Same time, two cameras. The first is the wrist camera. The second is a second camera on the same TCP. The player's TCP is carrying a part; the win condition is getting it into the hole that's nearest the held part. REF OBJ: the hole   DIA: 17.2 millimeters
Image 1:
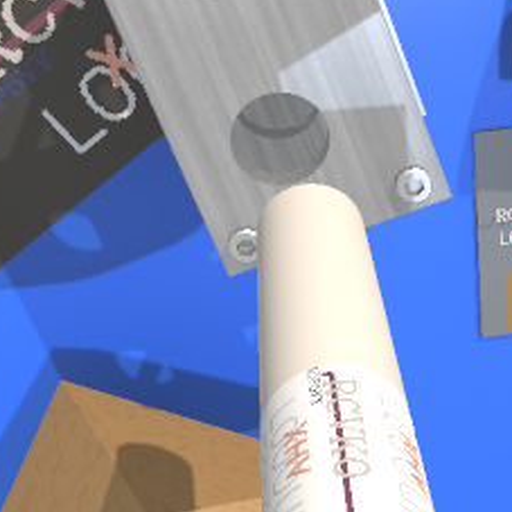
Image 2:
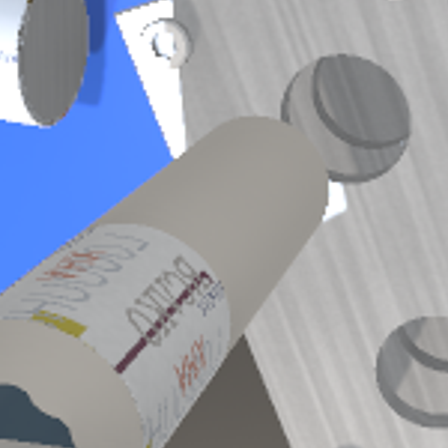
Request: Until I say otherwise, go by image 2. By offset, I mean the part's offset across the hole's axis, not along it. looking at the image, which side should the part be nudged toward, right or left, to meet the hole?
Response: right
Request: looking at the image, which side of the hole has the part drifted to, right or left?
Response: left
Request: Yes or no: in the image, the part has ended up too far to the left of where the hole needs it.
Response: Yes
